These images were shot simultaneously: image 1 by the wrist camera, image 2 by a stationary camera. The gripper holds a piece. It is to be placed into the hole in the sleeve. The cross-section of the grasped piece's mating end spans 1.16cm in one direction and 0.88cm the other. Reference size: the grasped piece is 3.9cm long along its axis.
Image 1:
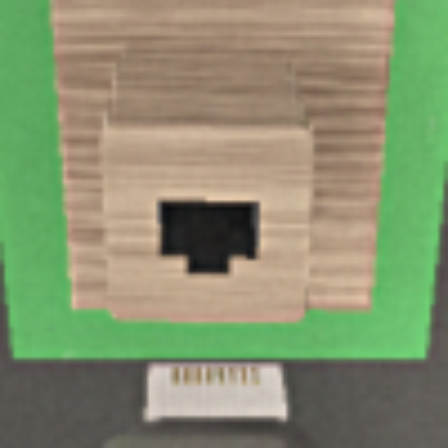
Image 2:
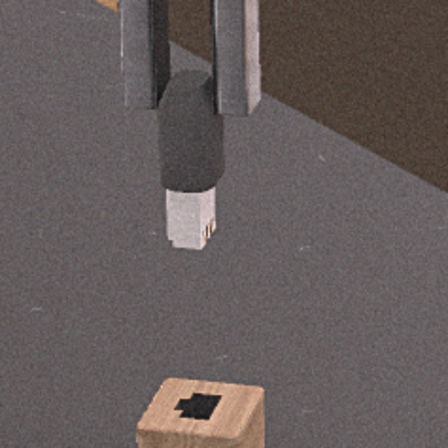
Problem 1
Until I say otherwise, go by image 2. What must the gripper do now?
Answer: It's lined up and straight, so push it straight in.
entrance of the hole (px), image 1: (208, 229)
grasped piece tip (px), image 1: (215, 397)
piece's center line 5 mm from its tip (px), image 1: (216, 423)
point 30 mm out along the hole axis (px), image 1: (212, 333)
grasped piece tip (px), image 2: (194, 238)
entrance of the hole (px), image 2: (200, 406)
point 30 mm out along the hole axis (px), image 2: (196, 292)
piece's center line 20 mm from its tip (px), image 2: (191, 158)
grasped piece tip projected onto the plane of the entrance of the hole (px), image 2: (200, 406)
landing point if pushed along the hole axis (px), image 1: (208, 230)
